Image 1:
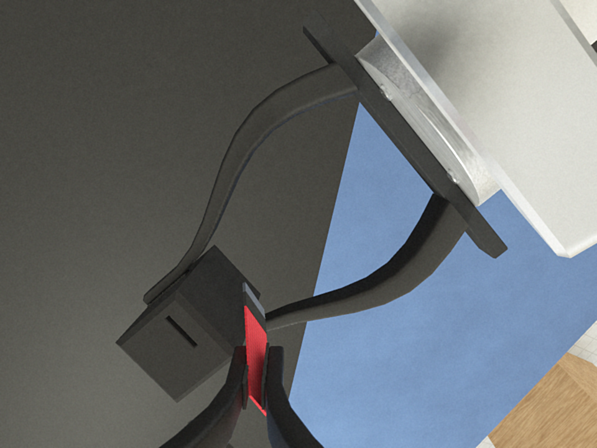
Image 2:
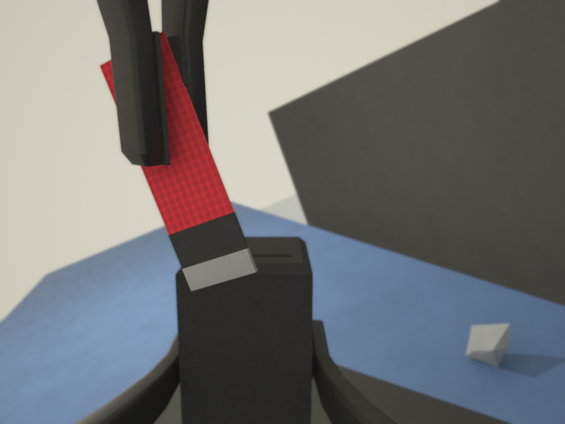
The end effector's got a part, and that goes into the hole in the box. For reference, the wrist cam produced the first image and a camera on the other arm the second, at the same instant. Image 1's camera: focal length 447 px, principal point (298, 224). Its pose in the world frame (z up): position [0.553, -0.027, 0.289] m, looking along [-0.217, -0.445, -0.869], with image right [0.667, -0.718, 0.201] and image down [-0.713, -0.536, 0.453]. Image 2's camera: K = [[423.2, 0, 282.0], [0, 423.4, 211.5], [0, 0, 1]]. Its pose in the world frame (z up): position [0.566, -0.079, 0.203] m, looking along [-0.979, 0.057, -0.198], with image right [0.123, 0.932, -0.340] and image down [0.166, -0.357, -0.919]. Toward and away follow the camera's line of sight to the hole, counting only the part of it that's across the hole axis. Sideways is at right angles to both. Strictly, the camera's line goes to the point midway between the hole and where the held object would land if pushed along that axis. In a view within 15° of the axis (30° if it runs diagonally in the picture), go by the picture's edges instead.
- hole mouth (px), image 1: (181, 331)
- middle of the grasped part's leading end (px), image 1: (253, 296)
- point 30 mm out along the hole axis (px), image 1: (143, 389)
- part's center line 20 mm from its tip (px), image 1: (257, 347)
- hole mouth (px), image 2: (263, 255)
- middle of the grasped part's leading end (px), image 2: (223, 281)
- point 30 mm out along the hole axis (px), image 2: (261, 119)
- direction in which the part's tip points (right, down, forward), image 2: [0.35, 0.93, 0.10]
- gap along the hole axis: 3.1 mm
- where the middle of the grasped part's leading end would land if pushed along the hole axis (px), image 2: (224, 299)
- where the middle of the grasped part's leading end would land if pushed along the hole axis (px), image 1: (255, 292)
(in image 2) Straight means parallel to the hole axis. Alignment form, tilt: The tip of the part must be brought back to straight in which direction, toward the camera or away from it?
The tip must be brought back 5° away from the camera.
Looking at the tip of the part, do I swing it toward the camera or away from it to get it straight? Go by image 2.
Away
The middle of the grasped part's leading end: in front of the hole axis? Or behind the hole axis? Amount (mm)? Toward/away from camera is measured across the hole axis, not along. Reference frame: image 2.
26.2 mm in front
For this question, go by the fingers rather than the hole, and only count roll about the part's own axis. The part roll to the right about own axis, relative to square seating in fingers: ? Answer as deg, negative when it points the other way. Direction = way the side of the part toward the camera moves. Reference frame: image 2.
25
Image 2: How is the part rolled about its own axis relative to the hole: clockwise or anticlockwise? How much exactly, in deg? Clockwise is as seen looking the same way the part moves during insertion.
16 degrees clockwise
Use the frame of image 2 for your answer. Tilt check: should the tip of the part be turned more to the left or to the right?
left
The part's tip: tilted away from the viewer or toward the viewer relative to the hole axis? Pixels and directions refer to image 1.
toward
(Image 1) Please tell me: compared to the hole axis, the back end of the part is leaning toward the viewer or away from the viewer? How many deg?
10 degrees away
